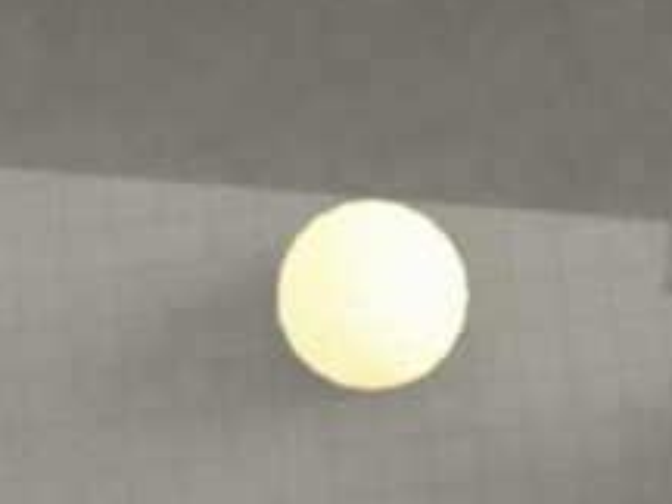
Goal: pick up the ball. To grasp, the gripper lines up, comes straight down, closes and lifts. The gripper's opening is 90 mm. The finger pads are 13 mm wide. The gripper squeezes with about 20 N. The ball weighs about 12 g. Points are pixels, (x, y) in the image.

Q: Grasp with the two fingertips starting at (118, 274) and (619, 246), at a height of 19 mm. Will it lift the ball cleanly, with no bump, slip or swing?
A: Yes.
